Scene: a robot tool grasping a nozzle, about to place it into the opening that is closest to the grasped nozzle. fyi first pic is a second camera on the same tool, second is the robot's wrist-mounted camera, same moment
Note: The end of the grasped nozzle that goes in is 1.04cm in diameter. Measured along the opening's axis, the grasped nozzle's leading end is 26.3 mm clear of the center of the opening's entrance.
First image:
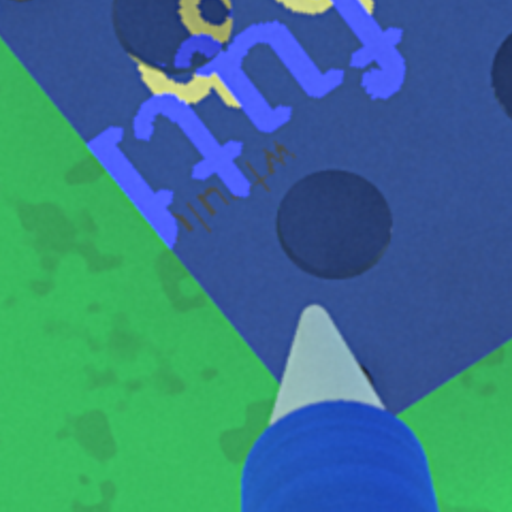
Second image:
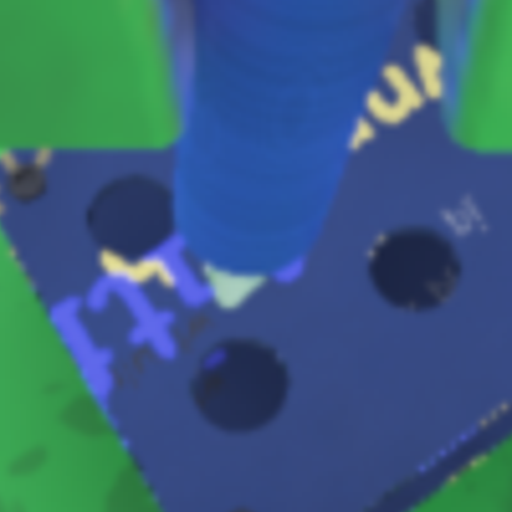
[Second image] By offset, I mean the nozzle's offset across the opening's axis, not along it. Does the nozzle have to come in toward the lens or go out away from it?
in
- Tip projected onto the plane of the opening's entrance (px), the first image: (333, 213)
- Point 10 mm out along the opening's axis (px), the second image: (236, 358)
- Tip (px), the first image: (314, 317)
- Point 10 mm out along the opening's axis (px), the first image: (327, 261)
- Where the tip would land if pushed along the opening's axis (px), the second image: (240, 373)
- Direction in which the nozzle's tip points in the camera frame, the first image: [-0.12, -0.30, 0.95]

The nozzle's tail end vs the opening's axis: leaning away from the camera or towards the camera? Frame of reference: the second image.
Towards
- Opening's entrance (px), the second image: (240, 383)
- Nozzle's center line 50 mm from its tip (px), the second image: (276, 79)

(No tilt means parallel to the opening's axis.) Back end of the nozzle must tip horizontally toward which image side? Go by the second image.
Left

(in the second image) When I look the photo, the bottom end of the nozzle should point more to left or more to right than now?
right
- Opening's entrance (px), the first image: (334, 225)
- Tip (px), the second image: (228, 297)

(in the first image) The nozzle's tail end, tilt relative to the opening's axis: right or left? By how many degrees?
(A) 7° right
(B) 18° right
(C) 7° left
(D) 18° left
A

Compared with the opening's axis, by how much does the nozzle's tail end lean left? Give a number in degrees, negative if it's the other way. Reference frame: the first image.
-7

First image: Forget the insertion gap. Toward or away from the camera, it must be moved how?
Away from the camera

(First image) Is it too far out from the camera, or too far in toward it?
Too far in toward the camera, 1.2 mm.
